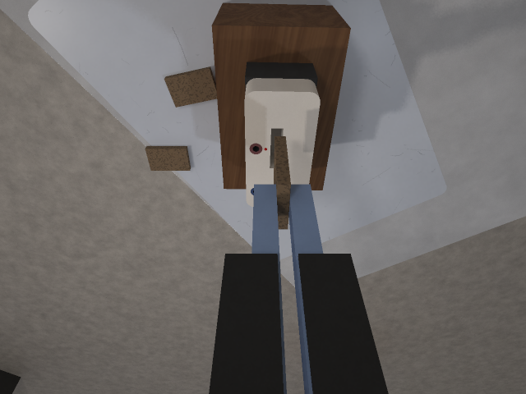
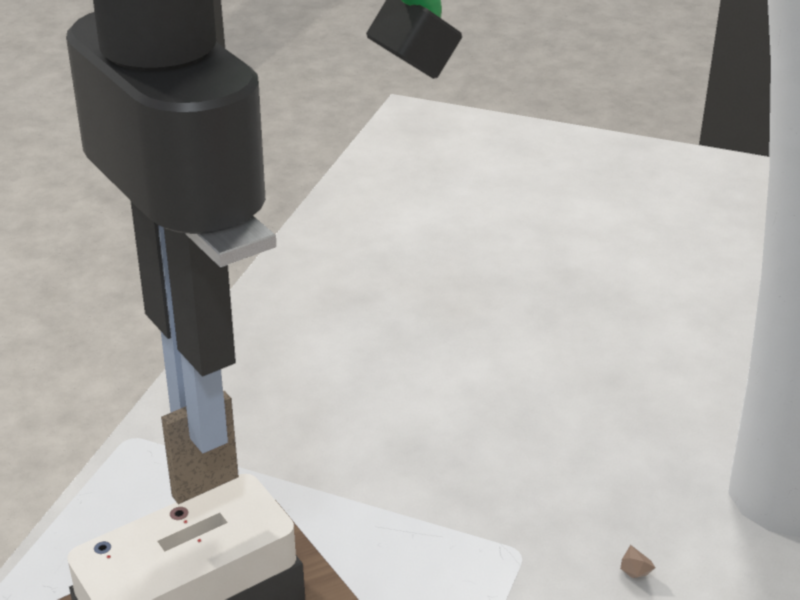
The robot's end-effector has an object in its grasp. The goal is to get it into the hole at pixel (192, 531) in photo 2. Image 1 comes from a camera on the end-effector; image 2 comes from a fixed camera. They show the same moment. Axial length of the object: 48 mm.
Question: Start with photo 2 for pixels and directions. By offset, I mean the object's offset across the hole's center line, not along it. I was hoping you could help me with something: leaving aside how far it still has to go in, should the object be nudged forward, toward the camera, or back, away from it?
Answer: forward
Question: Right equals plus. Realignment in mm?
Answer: -8.5 mm
